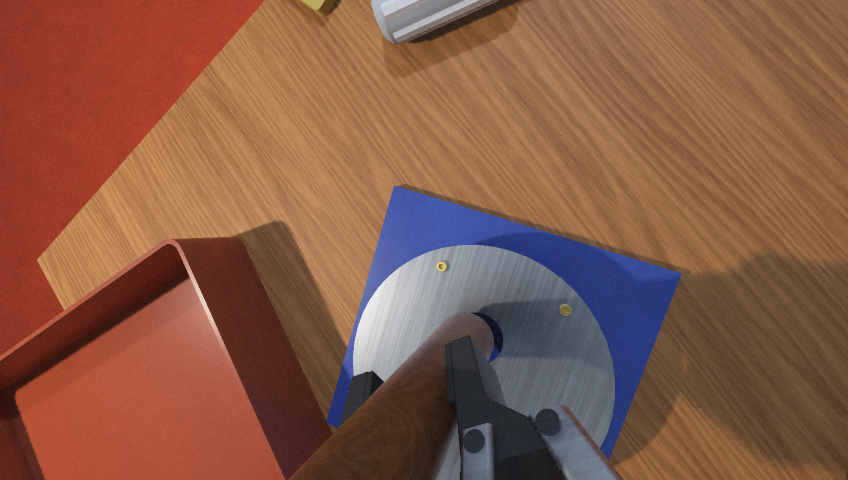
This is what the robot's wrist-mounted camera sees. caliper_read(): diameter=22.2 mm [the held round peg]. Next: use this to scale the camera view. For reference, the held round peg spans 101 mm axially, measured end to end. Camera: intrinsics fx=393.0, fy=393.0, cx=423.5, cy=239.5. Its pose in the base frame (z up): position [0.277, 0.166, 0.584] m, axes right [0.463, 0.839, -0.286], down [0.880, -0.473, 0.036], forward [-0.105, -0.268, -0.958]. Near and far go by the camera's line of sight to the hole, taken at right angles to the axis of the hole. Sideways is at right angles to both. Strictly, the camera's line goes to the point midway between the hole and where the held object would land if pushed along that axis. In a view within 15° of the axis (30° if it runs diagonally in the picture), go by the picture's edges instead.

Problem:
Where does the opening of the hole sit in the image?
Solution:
(476, 338)
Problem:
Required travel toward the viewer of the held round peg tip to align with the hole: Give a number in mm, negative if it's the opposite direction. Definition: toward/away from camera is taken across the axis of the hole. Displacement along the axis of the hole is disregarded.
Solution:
-1.1
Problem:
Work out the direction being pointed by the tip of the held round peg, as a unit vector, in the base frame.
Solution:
[-0.02, 0.05, -1.00]
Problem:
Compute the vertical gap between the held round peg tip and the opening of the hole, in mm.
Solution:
11.3 mm
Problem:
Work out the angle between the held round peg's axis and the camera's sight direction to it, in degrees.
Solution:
22°
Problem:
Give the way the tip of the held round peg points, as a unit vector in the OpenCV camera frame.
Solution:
[0.32, -0.08, 0.95]
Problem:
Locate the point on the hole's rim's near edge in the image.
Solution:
(489, 317)
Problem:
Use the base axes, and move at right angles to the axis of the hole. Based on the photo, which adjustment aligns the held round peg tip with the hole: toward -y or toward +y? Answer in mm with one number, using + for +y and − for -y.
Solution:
0.8
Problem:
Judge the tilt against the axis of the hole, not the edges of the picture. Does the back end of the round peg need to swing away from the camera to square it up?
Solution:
No
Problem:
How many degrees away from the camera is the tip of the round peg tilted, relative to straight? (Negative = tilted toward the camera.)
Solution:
-3°
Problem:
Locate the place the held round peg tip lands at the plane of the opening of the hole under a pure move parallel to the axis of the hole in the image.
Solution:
(470, 332)
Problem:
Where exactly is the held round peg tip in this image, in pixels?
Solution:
(465, 339)
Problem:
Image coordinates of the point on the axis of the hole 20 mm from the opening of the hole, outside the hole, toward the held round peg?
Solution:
(467, 353)
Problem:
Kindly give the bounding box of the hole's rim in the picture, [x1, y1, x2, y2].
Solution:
[450, 312, 503, 365]
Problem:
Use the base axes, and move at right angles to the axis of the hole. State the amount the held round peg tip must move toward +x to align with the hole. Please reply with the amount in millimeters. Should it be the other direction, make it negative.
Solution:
3.5
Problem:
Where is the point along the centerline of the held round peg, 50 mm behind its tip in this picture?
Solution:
(426, 397)
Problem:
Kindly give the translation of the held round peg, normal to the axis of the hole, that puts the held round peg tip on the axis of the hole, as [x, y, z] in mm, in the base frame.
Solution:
[3.5, 0.8, 0.0]
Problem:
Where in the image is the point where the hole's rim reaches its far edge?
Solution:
(463, 360)
